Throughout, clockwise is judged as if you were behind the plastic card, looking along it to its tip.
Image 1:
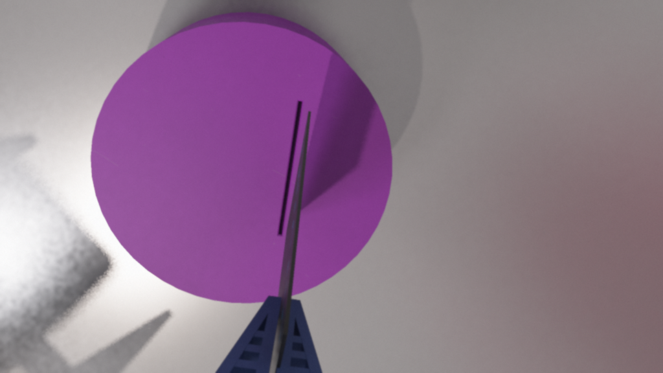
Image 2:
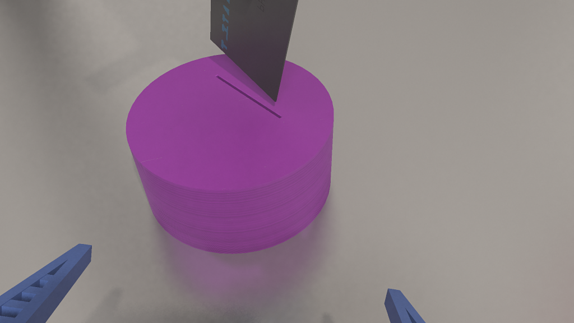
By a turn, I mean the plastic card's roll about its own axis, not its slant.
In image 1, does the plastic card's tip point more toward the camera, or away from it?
Away
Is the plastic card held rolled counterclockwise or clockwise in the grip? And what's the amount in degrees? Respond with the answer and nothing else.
Clockwise, 2 deg
